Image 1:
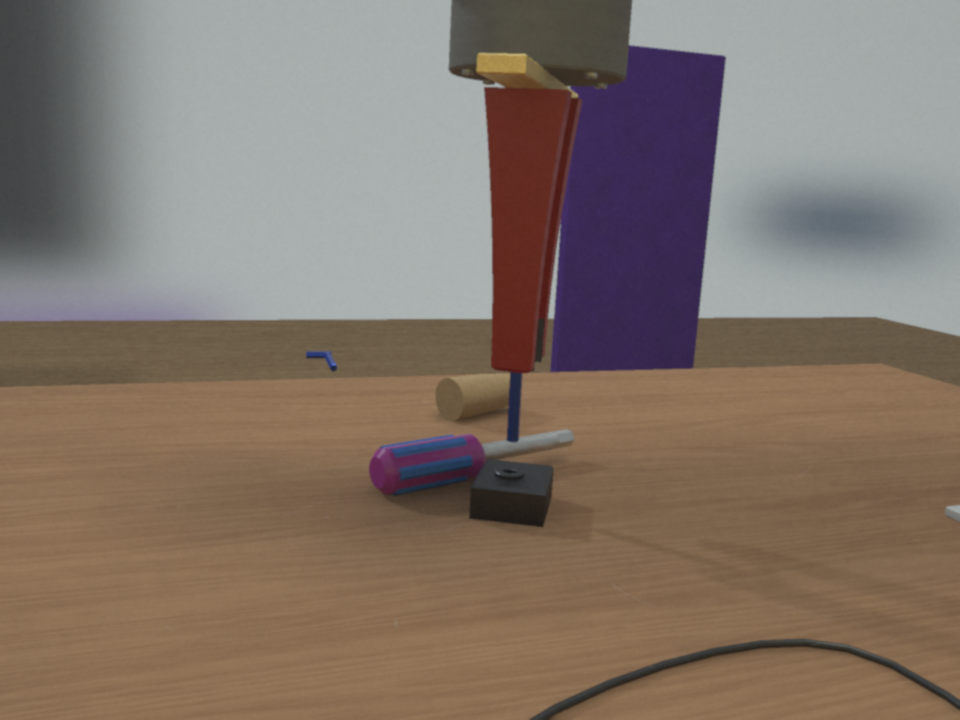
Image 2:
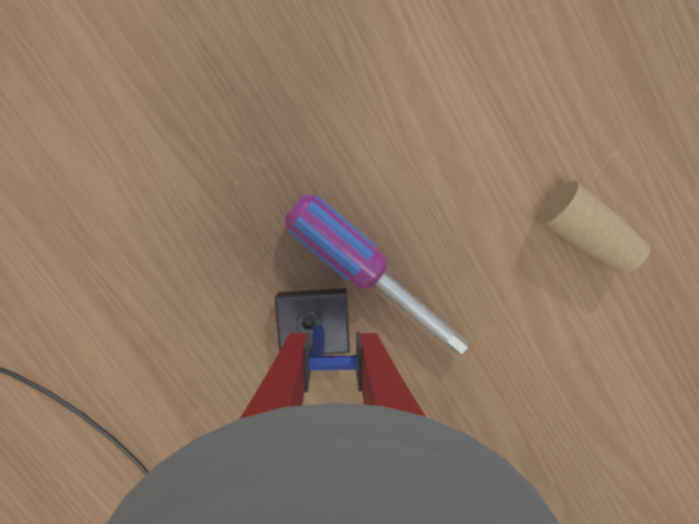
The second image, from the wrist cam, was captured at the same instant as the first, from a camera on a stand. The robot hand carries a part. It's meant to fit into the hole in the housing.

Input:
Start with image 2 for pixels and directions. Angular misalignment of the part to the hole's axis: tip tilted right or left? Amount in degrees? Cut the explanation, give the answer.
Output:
0 degrees

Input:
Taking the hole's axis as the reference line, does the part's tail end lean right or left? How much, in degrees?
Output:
0 degrees

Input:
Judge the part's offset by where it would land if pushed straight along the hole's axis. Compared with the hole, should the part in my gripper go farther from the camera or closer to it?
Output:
It should go farther from the camera.

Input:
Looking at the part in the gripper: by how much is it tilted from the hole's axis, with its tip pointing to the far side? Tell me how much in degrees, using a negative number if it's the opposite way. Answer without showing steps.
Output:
+1
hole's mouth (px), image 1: (509, 470)
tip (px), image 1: (512, 441)
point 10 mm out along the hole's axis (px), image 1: (511, 446)
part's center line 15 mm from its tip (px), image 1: (514, 404)
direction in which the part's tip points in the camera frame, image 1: [-0.04, 0.98, 0.20]
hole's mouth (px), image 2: (308, 324)
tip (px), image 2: (319, 330)
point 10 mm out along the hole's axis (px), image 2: (307, 330)
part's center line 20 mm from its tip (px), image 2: (317, 344)
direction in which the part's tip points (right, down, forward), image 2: [-0.04, -0.17, 0.98]
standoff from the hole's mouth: 10.7 mm
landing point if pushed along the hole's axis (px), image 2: (319, 323)
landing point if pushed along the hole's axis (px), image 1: (511, 466)

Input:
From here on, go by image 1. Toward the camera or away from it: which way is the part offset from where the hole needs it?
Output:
Away

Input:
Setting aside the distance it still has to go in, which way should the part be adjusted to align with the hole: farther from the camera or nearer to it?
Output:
Nearer
